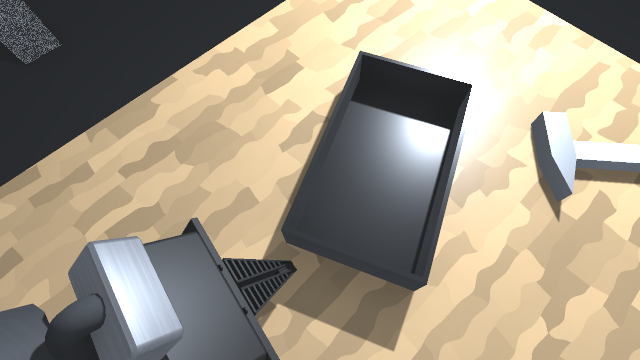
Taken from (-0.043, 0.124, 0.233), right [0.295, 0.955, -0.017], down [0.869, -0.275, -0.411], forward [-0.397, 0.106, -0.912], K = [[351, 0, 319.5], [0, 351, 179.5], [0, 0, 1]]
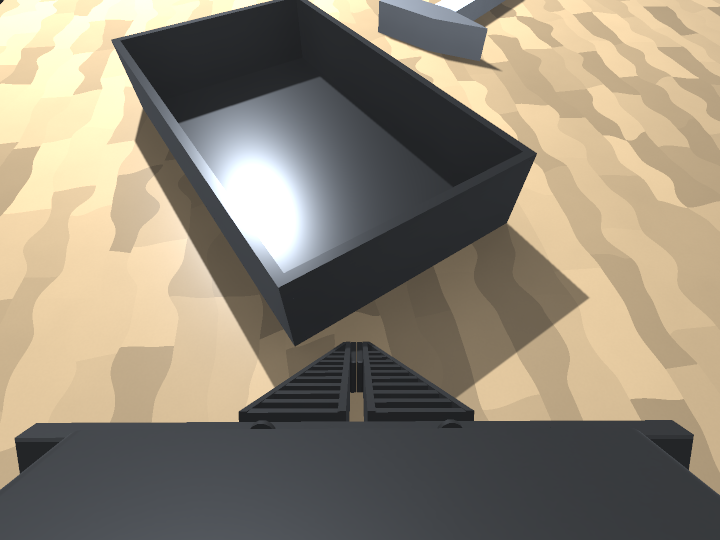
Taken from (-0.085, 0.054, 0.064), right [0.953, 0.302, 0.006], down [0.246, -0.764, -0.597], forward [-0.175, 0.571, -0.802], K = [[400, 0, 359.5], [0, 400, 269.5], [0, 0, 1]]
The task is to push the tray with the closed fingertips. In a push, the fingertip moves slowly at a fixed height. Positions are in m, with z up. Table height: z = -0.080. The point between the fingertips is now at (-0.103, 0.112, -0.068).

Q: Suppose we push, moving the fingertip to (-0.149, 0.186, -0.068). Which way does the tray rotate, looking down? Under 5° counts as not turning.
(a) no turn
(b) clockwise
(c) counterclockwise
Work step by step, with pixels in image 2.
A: The push goes from (356, 355) to (312, 192).
In image 2, it goes mostly up.
The center of mass is at (298, 137).
The push's line passes through the center of mass.
Pushing up, through the center of mass, slides it with almost no turn.
Answer: a

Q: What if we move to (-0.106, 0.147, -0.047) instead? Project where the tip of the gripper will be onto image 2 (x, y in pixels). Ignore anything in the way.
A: (379, 242)

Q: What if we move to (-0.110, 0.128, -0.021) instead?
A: (350, 230)

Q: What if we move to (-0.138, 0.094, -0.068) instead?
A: (243, 373)

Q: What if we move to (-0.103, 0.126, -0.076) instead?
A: (367, 332)
